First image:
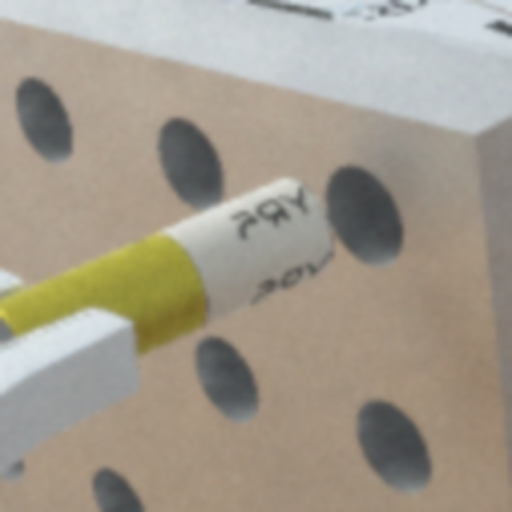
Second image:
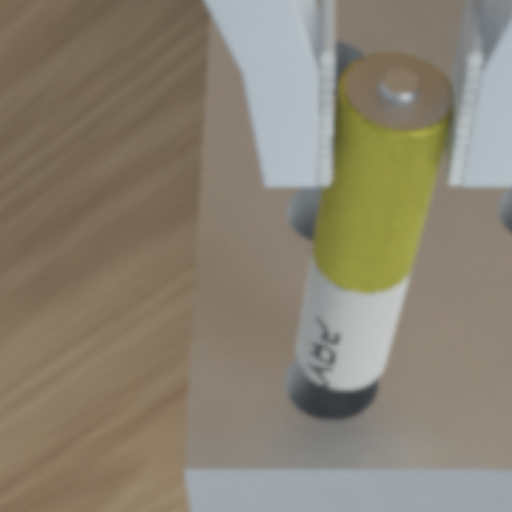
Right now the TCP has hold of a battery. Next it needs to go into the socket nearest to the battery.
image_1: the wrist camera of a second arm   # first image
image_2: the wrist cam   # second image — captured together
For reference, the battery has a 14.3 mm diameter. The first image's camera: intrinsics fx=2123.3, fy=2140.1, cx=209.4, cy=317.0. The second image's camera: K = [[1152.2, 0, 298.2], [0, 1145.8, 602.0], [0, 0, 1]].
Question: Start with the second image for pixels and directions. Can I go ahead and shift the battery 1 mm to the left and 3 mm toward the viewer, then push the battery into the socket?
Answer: Not yet. That move goes the wrong way. Swing the battery's back end 6° to the left, pivoting on its tip. Shift the battery 1 mm to the left and 3 mm away from the viewer. Then push it straight in.
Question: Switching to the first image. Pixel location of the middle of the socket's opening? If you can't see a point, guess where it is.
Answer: (363, 216)
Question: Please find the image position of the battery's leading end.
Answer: (304, 225)
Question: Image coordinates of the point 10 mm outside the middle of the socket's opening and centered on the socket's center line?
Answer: (314, 242)
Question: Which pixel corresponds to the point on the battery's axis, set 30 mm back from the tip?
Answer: (130, 302)
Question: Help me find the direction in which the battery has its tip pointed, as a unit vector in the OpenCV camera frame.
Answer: [0.81, -0.37, 0.46]
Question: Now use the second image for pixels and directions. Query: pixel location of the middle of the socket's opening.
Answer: (331, 382)
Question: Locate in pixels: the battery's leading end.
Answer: (340, 355)
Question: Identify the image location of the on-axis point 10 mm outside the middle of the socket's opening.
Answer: (333, 343)
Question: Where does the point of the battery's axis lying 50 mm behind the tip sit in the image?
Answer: (398, 90)
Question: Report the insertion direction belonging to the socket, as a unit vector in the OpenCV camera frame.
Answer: [0.00, 0.45, 0.90]
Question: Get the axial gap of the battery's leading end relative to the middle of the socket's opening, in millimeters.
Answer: 10 mm
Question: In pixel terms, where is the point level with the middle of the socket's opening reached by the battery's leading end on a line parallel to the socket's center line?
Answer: (338, 395)
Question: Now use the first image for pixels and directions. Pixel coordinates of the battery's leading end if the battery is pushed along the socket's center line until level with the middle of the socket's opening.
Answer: (355, 198)
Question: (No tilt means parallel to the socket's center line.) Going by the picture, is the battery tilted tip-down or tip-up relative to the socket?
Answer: tip-down
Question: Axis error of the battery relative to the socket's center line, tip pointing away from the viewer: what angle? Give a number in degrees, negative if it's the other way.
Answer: -5
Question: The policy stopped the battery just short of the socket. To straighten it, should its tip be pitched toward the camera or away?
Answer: Its tip should be pitched away from the camera.
